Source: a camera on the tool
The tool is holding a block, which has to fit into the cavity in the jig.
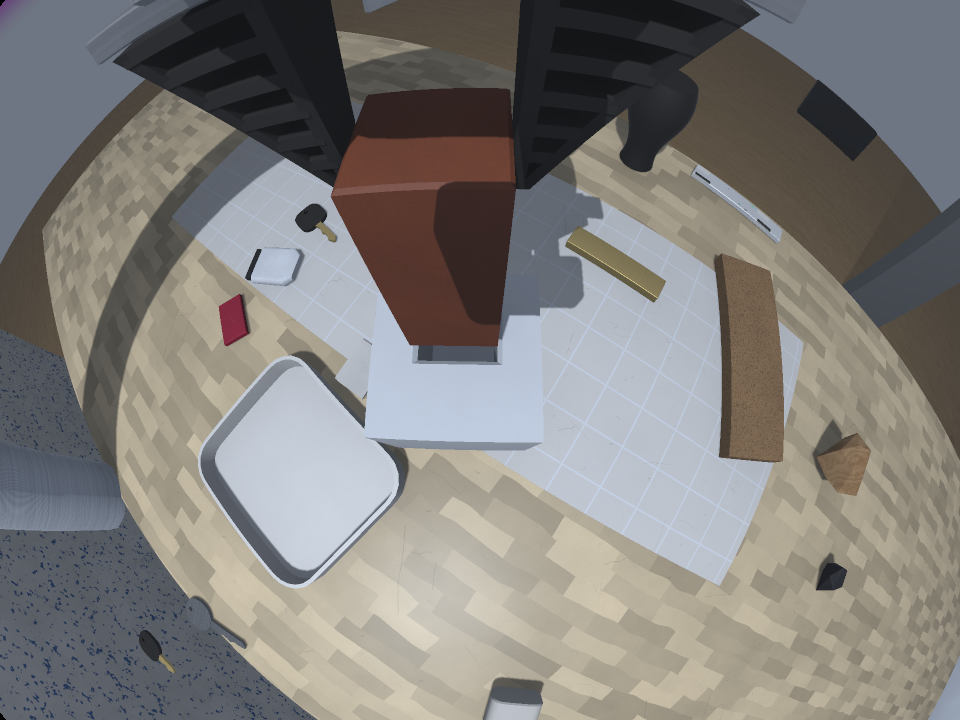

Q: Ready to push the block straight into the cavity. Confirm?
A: Yes. It's lined up and straight, so slide it straight in.
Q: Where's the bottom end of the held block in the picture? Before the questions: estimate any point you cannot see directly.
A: (455, 306)
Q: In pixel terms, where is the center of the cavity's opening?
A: (458, 322)
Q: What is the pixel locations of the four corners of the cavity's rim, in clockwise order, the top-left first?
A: (422, 287), (497, 287), (497, 360), (416, 359)
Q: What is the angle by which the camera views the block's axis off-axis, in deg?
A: 25 deg
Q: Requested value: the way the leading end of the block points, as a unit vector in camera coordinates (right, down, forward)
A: [0.00, 0.29, 0.96]
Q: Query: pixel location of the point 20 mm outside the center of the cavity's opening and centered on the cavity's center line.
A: (455, 302)
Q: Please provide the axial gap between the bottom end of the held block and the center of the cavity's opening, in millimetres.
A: 17.3 mm
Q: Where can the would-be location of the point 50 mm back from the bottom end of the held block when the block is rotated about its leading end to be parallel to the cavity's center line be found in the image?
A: (444, 232)
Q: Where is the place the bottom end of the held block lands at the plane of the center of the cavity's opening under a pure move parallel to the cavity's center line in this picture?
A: (457, 322)
